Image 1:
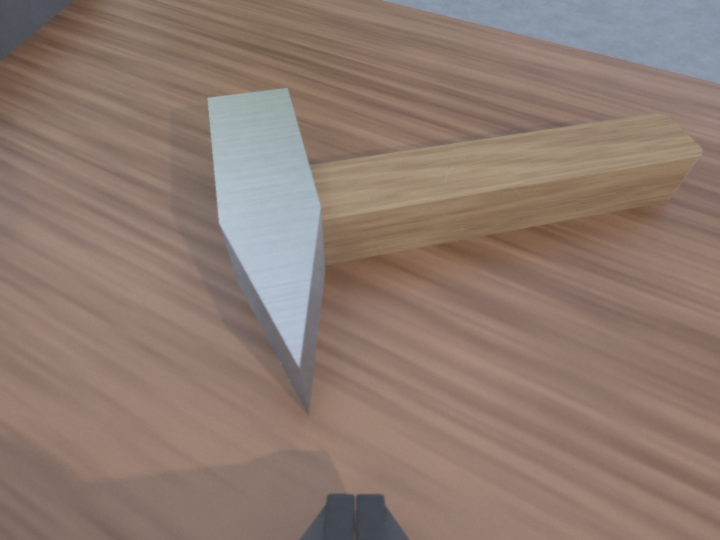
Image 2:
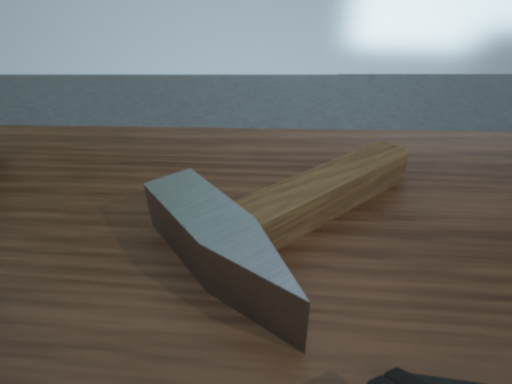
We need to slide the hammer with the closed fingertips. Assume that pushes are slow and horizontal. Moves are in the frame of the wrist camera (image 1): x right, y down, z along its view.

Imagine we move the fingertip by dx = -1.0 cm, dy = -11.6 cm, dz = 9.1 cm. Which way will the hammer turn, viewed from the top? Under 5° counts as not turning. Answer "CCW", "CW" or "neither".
CCW

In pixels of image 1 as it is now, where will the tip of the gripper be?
(334, 137)

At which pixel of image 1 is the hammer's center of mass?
(288, 205)

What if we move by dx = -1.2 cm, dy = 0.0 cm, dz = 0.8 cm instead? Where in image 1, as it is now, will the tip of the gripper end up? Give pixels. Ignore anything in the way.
(306, 510)
